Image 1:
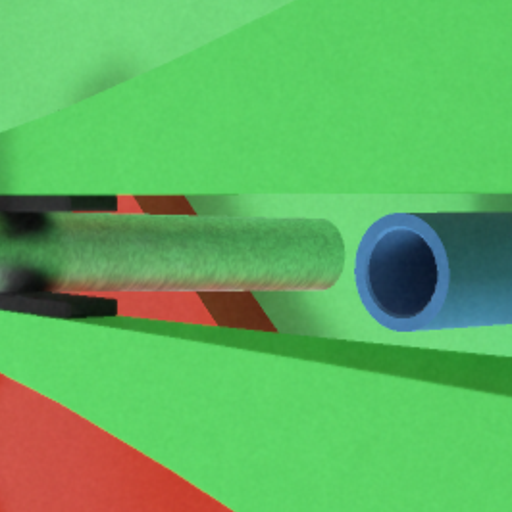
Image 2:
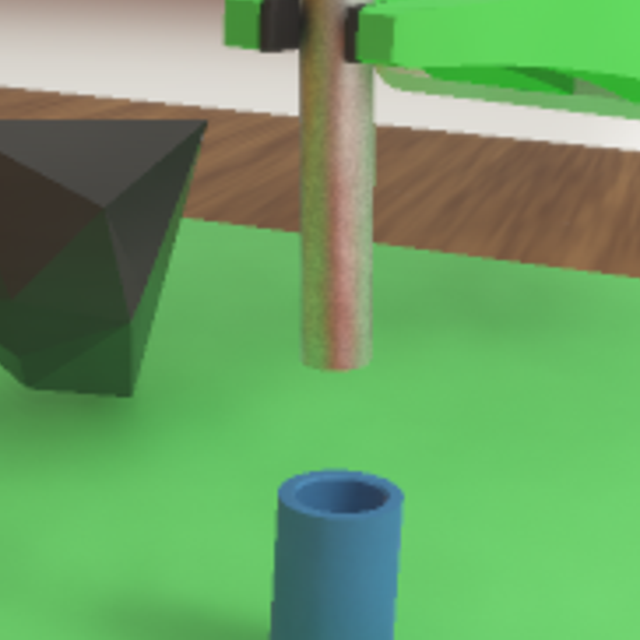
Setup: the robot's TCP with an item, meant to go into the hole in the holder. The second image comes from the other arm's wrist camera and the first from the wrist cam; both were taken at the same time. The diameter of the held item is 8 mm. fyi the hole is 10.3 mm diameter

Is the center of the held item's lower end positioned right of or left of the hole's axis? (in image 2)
left

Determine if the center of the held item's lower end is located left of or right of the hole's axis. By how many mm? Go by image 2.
left, 1.5 mm

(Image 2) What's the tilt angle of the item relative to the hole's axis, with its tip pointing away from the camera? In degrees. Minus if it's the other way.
3.7

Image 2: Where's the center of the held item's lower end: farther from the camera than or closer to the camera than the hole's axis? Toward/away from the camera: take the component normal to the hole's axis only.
farther

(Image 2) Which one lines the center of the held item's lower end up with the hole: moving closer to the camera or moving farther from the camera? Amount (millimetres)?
closer, 2.7 mm
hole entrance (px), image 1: (400, 272)
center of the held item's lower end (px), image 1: (320, 254)
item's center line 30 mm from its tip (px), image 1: (87, 252)
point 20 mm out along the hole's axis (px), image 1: (274, 277)
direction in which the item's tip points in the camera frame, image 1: [0.90, 0.03, 0.44]
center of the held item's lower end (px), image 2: (336, 358)
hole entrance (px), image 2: (341, 493)
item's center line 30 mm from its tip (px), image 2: (337, 96)
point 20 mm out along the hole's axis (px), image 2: (352, 322)
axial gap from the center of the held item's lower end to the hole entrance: 14.9 mm
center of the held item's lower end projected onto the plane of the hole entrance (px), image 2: (328, 483)
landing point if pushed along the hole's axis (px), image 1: (412, 251)
